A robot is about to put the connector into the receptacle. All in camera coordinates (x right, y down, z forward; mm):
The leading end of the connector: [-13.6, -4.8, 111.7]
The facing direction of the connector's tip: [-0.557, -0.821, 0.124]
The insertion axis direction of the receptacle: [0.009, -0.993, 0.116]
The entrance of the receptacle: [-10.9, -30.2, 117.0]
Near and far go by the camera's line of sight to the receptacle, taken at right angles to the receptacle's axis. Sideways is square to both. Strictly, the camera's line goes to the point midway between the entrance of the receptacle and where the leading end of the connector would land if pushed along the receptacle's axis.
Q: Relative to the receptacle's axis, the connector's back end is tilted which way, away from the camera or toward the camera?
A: toward
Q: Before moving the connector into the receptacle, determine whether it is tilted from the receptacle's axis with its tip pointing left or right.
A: left
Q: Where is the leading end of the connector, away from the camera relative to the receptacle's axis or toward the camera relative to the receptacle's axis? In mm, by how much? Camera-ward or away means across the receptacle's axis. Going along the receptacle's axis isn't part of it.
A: toward, 2 mm
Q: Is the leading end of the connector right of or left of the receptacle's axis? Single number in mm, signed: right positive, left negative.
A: -3
